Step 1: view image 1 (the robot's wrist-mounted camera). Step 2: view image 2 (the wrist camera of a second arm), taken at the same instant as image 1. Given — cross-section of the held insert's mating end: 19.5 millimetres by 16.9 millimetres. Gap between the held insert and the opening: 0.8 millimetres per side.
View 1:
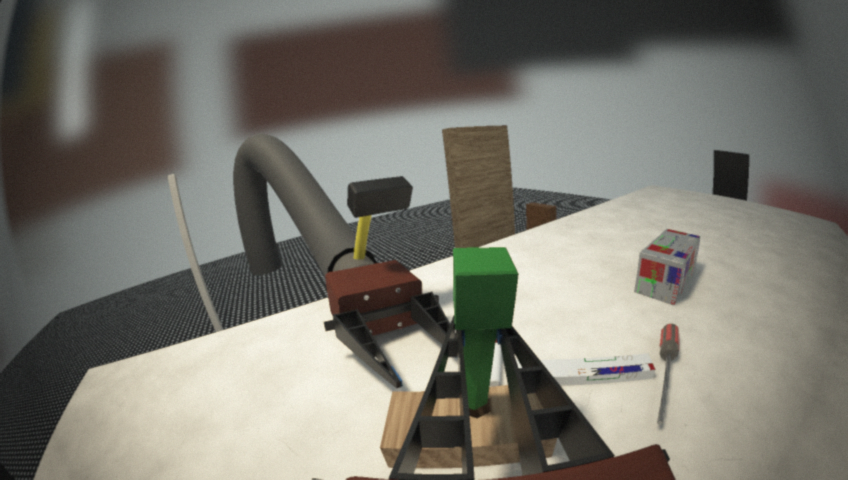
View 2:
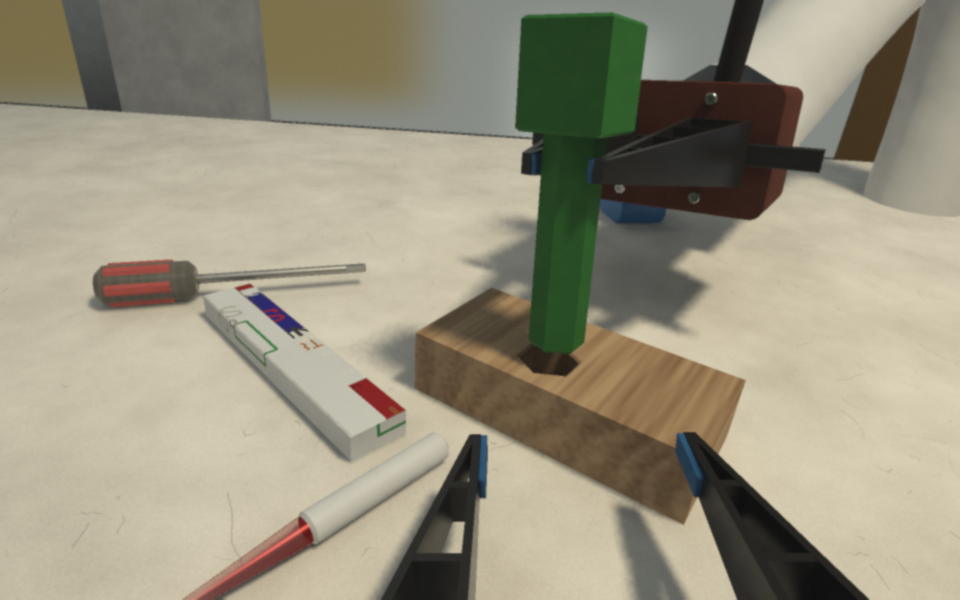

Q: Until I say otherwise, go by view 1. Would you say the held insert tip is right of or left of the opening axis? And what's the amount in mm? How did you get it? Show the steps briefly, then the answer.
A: Lower end at (473, 399), opening at (476, 406)
Gap along the axis ≈ 7.1 mm
Pushed straight in, it lands at (473, 406)
Its miss has a component of 2.7 px left
Scale that way ≈ 1.5 px/mm
Offset = 2.7 / 1.5 = 1.8 mm
=> Left, 1.8 mm
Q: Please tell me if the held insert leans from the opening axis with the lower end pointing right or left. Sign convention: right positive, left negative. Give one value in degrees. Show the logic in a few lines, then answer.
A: Lower end at (473, 399)
50 mm back along its center line: (478, 344)
If it were straight, that would be at (469, 340)
The difference has a component of 8.1 px right
At about 1.8 px/mm, that's 8.1 / 1.8 = 4.5 mm
Its rear end leans asin(4.5 / 50) = 5° that way, so its lower end points left
=> -5
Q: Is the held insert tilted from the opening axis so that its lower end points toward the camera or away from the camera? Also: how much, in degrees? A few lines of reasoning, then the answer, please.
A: Lower end at (473, 399)
50 mm back along its center line: (478, 344)
If it were straight, that would be at (469, 340)
The difference has a component of 4.3 px toward the camera
At about 1.07 px/mm, that's 4.3 / 1.07 = 4.0 mm
Its rear end leans asin(4.0 / 50) = 5° that way, so its lower end points away from the camera
=> Away, 5°
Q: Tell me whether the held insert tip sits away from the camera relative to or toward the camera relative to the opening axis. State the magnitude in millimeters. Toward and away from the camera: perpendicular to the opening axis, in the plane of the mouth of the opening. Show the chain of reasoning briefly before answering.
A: View 1: lower end at (473, 399), opening at (476, 406)
View 2: lower end at (556, 343), opening at (549, 358)
Let g be the gap along the axis, d the offset away from view 1's camera, and s the offset to the right in view 1
s ≈ -1.8 mm
In view 1 it looks 4.7 mm out along the axis: 0.65 g + 0.76 d = 4.7
In view 2 it looks 5.5 mm out along the axis: 0.84 g - 0.48 d + 0.23 s = 5.5
Solving: g = 7.1 mm, d = 0.1 mm
=> Away, 0.1 mm
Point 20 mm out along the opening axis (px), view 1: (475, 385)
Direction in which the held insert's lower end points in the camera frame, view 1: [0.04, 0.92, 0.40]
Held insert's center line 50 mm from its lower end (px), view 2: (569, 201)
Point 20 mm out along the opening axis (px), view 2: (556, 309)
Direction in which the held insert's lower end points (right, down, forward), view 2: [-0.04, 0.94, 0.35]
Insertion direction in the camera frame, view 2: [-0.06, 0.89, 0.46]
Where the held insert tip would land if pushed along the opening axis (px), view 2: (553, 360)
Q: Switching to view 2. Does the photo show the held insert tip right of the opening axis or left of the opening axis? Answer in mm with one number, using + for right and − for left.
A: +1.6
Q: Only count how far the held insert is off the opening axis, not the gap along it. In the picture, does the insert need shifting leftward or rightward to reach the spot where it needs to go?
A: It needs shifting leftward.
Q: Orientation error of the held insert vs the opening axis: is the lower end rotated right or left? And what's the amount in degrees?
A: Right, 3°
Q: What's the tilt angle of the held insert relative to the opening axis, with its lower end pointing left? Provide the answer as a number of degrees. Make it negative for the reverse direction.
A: -3
